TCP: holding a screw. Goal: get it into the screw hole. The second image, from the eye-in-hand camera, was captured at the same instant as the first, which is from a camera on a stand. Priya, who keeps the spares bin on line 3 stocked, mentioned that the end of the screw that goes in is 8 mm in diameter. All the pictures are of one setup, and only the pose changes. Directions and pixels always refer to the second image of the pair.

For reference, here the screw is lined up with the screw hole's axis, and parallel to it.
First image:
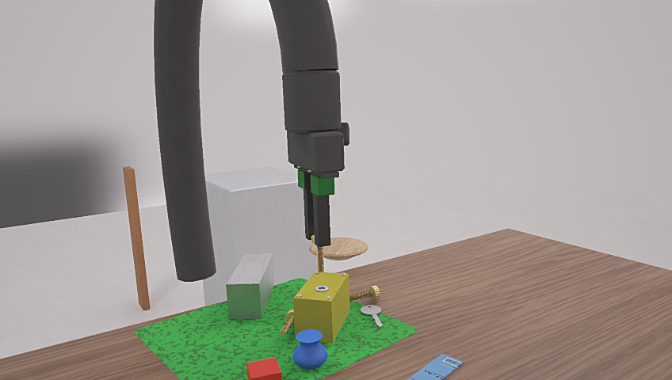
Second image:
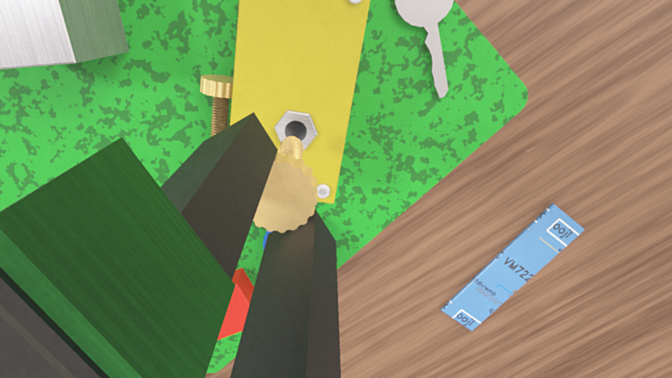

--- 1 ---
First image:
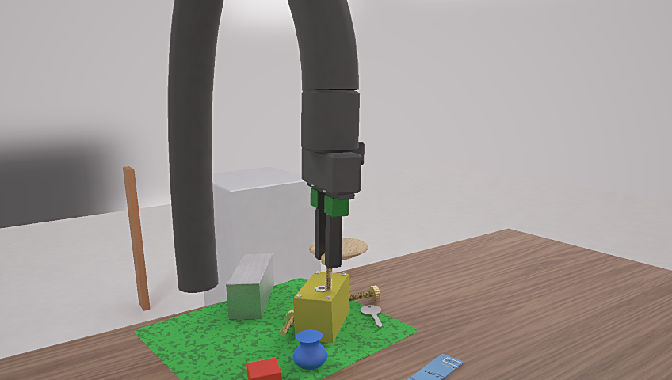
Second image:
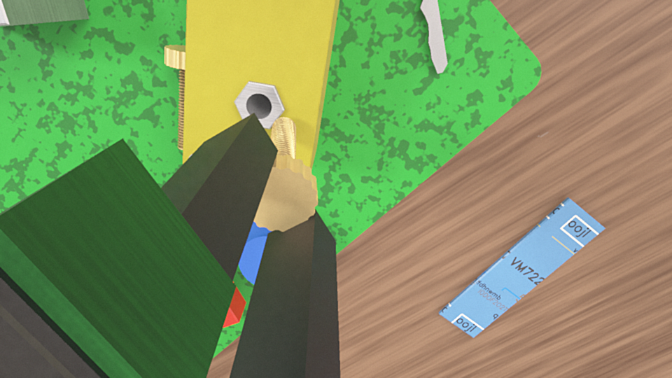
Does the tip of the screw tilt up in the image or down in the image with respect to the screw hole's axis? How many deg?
9 deg up
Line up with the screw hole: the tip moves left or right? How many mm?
8.1 mm left
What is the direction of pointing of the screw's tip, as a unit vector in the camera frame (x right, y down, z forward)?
[-0.05, -0.53, 0.84]
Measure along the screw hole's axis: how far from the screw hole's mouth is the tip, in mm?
0.8 mm

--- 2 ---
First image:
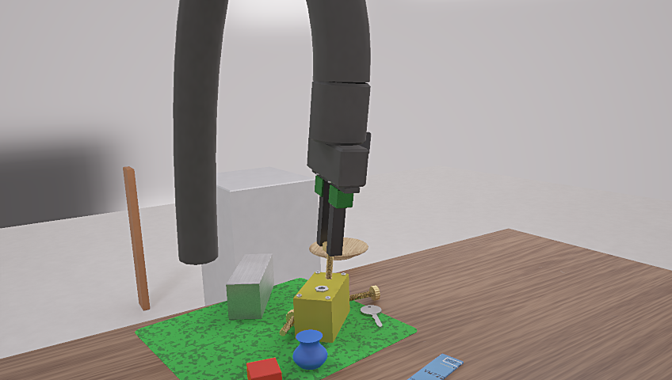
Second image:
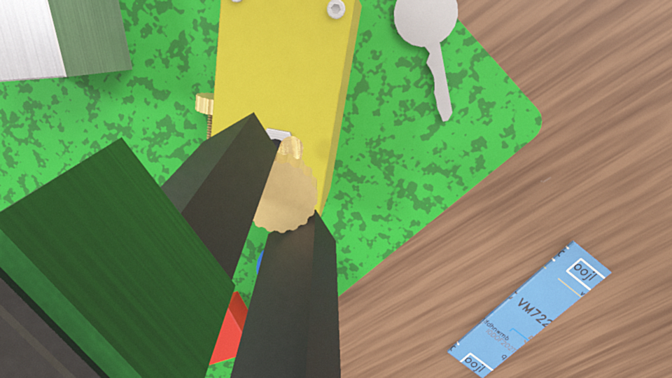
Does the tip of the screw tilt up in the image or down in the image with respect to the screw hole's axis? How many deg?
4 deg up
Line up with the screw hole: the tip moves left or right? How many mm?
8.1 mm left
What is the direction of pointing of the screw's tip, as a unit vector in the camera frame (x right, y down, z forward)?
[0.00, -0.37, 0.93]
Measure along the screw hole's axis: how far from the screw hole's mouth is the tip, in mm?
10.7 mm
